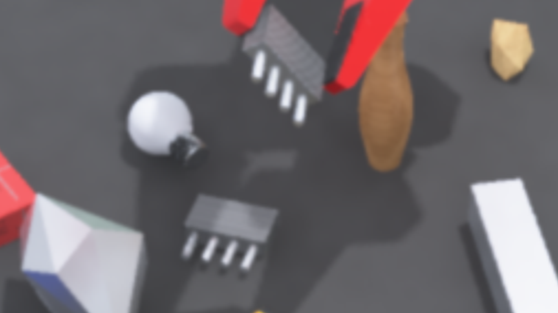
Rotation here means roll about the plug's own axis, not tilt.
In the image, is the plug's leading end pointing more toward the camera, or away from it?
toward

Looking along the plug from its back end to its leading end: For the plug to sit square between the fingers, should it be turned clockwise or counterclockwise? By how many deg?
18° clockwise

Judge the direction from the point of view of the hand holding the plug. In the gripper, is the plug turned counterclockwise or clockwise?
counterclockwise
